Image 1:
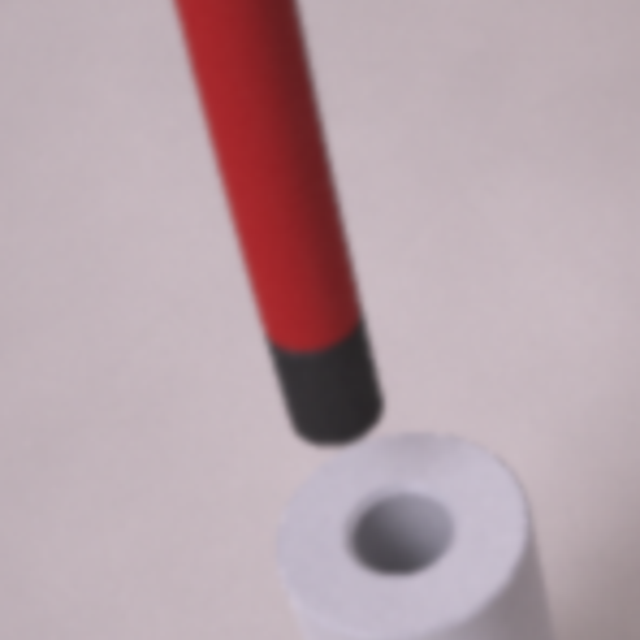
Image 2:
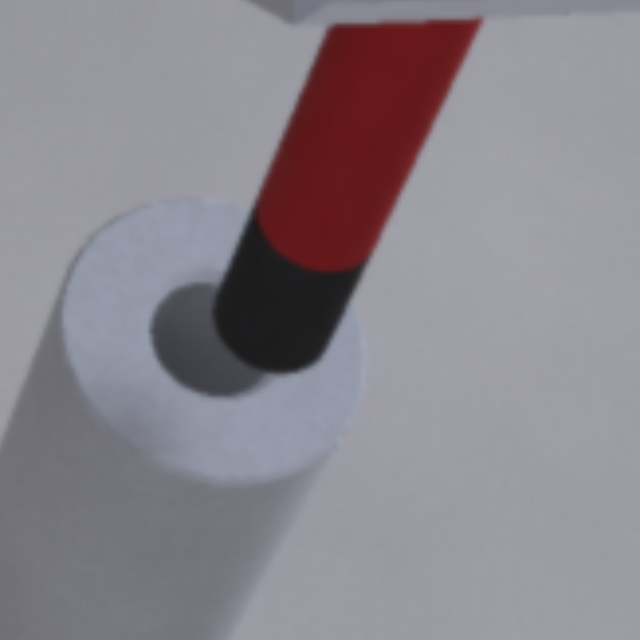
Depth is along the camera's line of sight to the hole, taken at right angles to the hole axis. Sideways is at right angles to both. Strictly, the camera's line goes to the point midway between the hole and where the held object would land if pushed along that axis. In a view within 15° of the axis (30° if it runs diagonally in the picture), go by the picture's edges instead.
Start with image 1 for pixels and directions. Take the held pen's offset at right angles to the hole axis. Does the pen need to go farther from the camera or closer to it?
Closer to the camera, by 5.0 mm.

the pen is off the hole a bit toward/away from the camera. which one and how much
away, 5.0 mm

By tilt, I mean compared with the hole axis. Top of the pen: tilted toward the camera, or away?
Toward

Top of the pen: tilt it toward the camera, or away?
Away

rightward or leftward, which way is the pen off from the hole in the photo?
leftward

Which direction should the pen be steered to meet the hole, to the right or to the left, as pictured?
It should be steered to the right.

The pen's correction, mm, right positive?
2.5 mm
